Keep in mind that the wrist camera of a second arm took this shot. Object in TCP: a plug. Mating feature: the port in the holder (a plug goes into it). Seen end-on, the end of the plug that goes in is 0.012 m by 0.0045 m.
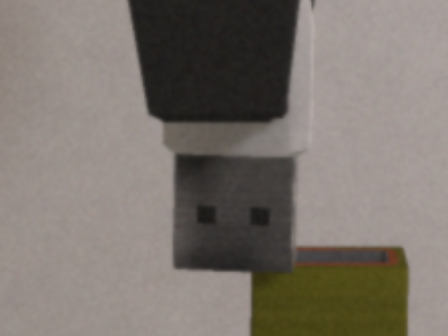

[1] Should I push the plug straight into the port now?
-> Not yet. Swing the plug's tail end 3° away from the camera, pivoting on its tip. Roll it 3° counterclockwise, as seen from its tail end. Shift the plug 9.8 mm right and 5.6 mm away from the camera. Then push it straight in.

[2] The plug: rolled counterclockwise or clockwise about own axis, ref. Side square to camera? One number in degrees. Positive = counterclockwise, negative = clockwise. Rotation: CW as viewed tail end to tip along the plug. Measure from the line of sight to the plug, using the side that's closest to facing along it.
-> -8
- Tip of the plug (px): (235, 265)
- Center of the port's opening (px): (329, 256)
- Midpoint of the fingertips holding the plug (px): (232, 112)
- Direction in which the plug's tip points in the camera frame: [-0.03, 1.00, 0.07]
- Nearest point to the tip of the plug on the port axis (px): (330, 249)
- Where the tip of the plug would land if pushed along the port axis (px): (235, 272)
